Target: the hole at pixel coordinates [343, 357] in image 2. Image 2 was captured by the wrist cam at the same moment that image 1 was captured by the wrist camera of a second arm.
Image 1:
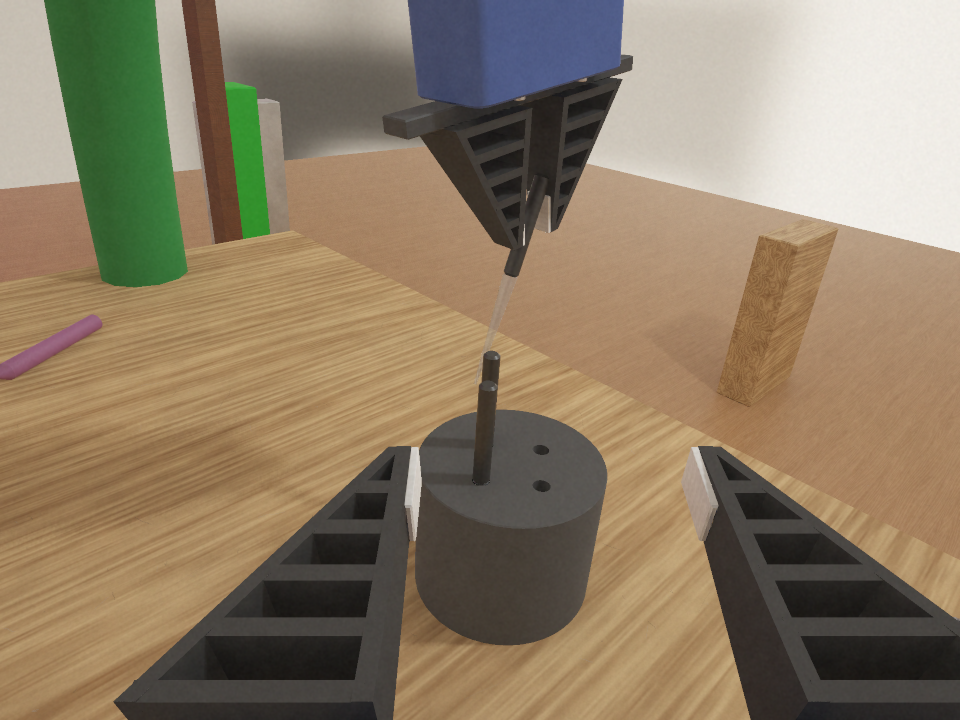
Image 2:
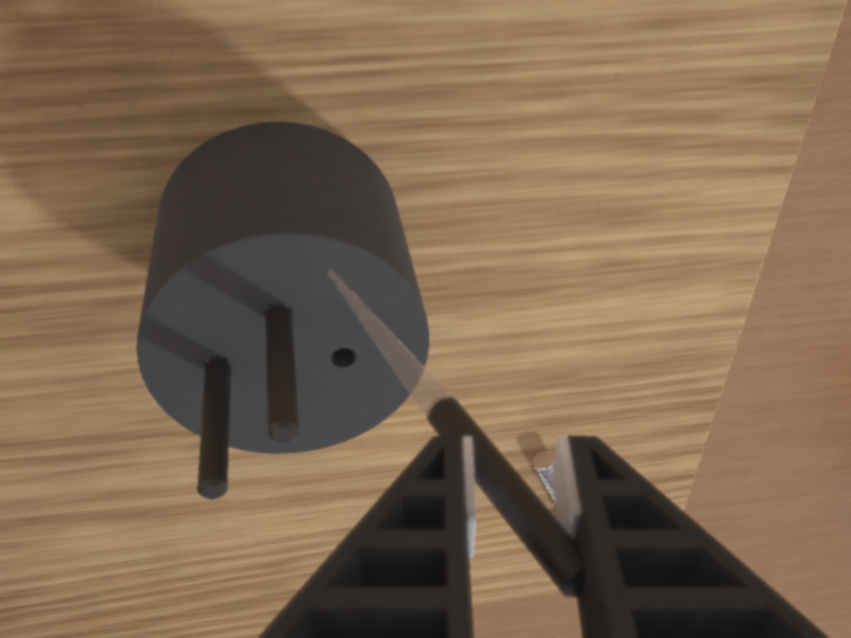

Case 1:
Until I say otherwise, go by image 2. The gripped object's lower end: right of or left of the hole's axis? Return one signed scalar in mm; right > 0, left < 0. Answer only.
-0.6
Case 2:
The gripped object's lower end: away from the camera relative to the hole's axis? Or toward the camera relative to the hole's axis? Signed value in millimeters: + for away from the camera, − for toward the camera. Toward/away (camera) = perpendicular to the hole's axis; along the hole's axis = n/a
-38.9
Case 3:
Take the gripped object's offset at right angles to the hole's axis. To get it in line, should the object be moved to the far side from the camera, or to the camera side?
To the far side from the camera, 38.9 mm.
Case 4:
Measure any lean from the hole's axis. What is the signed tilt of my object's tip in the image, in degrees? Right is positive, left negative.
-20°
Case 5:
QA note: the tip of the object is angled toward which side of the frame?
Left
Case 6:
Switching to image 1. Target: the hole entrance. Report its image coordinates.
(540, 449)
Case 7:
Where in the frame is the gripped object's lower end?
(474, 384)
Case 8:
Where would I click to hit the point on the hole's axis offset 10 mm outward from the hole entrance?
(543, 429)
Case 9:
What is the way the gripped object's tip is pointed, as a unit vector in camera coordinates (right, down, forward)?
[-0.30, 0.93, 0.22]
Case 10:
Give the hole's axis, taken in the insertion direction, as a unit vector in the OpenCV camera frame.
[-0.06, 0.88, 0.47]
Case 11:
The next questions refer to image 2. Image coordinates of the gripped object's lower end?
(330, 272)
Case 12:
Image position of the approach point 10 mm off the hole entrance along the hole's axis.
(346, 382)
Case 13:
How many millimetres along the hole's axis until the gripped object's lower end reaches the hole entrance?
14.5 mm
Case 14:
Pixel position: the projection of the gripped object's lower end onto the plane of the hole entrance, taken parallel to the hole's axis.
(325, 237)
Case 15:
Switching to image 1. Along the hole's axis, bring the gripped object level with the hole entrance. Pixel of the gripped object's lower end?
(473, 411)
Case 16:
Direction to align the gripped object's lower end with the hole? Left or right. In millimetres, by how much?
Right, 30.7 mm
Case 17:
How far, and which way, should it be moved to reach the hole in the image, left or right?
30.7 mm right
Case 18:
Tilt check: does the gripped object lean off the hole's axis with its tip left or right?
Left
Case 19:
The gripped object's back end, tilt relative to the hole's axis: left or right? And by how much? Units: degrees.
Right, 13 deg
